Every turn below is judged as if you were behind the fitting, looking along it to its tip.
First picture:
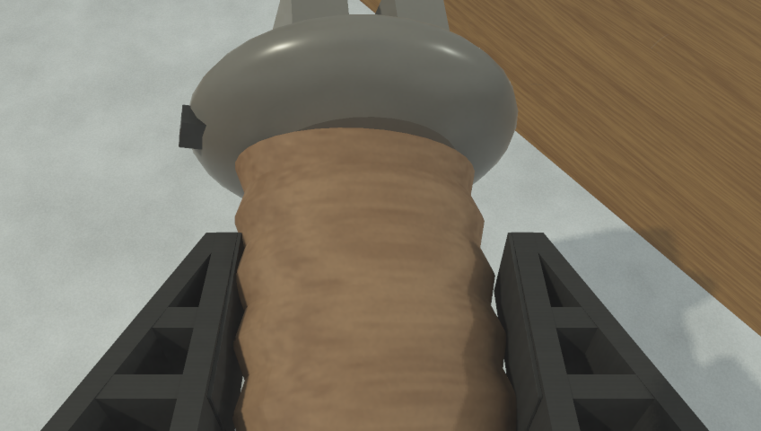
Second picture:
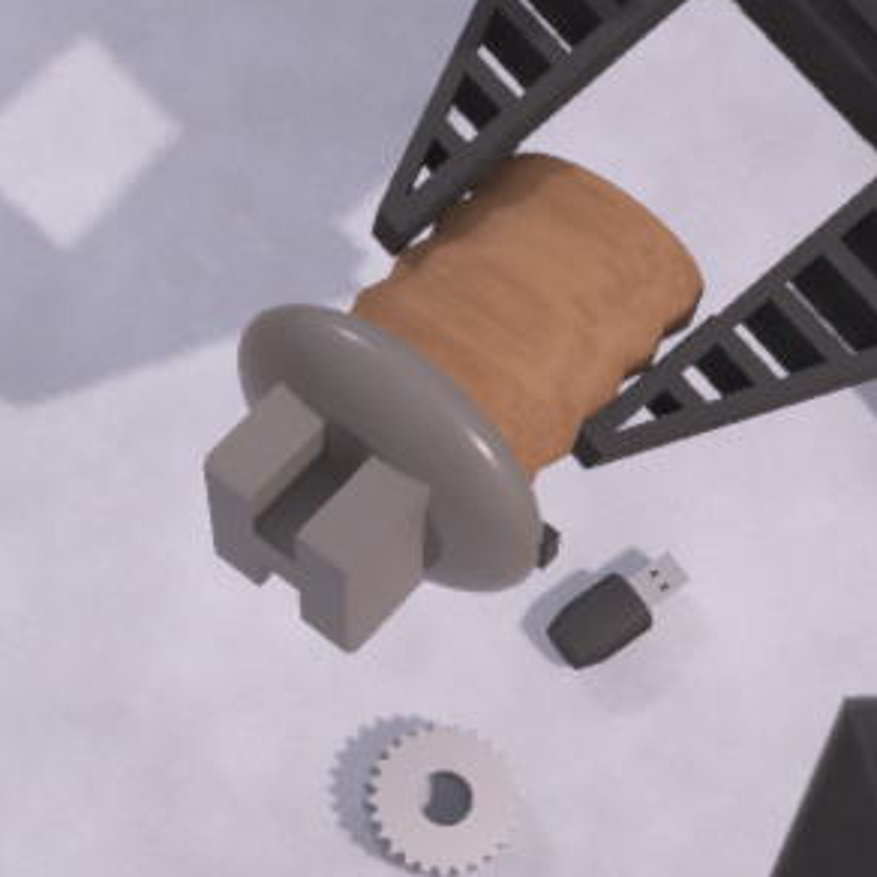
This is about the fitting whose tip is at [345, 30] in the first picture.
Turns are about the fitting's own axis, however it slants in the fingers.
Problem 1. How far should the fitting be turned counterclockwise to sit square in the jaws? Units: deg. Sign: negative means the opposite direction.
19

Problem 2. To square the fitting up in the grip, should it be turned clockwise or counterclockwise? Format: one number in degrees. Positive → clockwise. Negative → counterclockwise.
-19
